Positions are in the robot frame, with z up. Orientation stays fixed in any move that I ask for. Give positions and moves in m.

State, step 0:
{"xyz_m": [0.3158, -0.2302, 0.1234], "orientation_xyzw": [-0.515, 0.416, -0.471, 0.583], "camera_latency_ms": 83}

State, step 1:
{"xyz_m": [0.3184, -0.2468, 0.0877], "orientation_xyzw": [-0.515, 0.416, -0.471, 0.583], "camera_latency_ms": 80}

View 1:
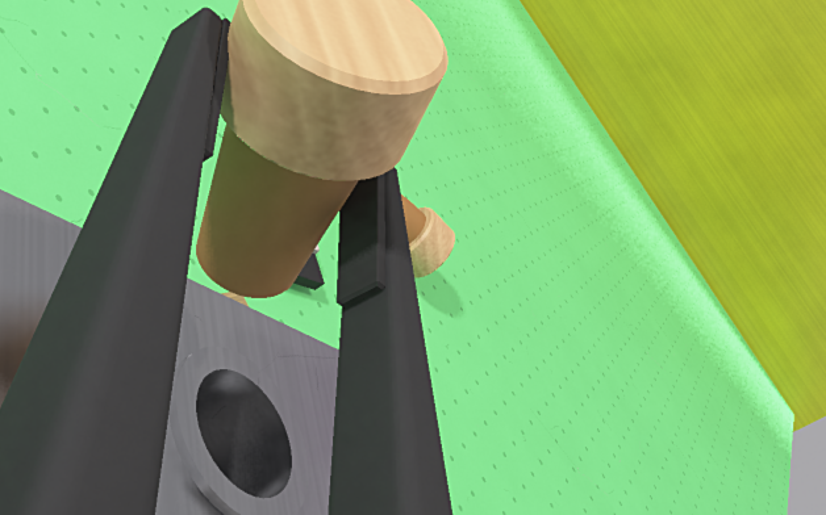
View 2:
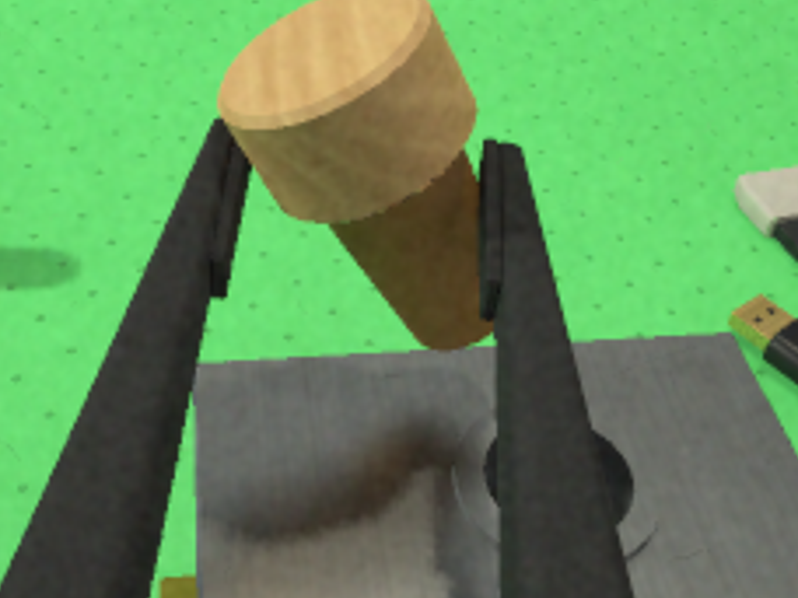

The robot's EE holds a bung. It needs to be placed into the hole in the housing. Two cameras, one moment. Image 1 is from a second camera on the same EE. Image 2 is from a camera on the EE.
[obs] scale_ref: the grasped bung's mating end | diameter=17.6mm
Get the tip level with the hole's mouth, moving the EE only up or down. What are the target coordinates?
[0.3184, -0.2468, 0.0750]

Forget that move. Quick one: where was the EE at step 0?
[0.3158, -0.2302, 0.1234]

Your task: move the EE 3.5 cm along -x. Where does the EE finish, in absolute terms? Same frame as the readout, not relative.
[0.2834, -0.2468, 0.0877]

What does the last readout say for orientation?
[-0.515, 0.416, -0.471, 0.583]
